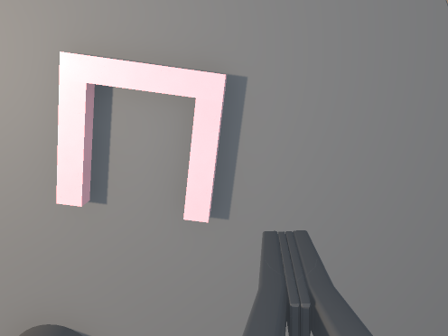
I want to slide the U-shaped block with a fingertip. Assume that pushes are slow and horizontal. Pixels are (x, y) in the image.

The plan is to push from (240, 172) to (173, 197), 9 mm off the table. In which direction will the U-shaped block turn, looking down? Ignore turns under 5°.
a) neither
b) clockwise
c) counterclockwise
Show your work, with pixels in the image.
In the image, it goes mostly left.
The center of mass is at (141, 124).
The push's line passes below the center of mass.
Pushing left, below the center of mass, turns it clockwise.
Answer: b
